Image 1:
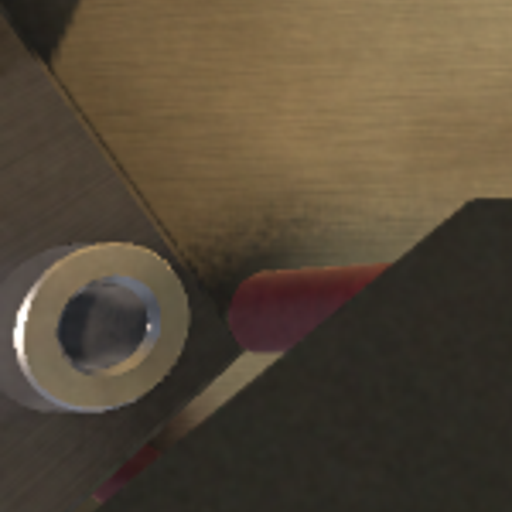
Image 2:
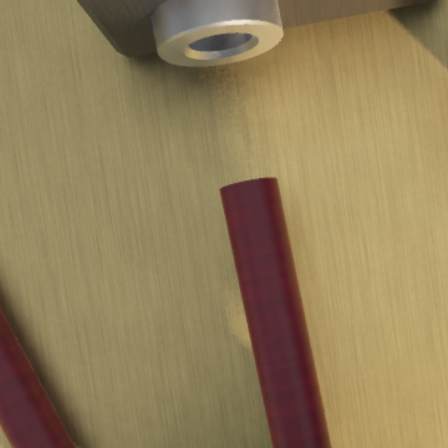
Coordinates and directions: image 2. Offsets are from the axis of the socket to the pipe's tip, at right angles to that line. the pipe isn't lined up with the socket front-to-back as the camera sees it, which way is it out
back, away from the camera

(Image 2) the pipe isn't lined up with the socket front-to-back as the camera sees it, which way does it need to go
forward, toward the camera

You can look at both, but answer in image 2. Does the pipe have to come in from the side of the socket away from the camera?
Yes
